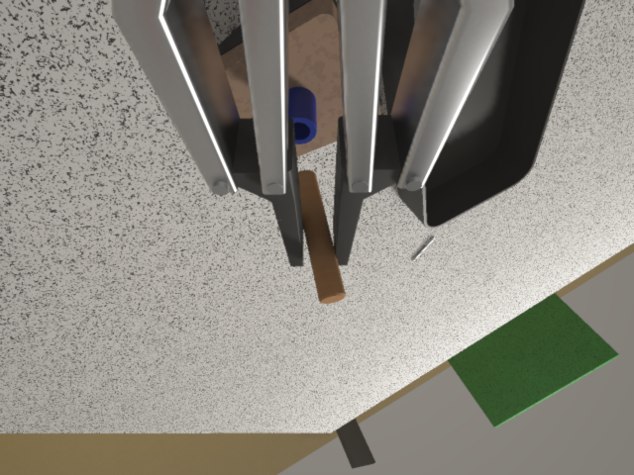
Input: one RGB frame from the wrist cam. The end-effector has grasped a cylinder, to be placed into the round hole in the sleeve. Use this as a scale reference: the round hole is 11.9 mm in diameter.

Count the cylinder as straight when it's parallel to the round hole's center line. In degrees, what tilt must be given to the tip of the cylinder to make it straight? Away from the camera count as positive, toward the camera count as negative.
+2°
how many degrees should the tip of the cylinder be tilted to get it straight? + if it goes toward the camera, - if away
-2°
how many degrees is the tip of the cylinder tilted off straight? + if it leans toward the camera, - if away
+2°
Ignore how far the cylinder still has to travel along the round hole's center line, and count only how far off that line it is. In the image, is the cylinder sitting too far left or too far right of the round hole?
Right
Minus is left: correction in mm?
-2.8 mm
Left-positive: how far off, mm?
-2.8 mm
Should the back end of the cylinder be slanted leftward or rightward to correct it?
It should be slanted leftward.
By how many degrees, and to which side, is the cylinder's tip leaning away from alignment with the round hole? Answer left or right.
11 degrees, left
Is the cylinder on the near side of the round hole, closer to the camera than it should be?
No
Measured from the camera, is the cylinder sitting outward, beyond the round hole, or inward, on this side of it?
Outward
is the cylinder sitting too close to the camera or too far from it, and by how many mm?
too far from the camera, 1.4 mm
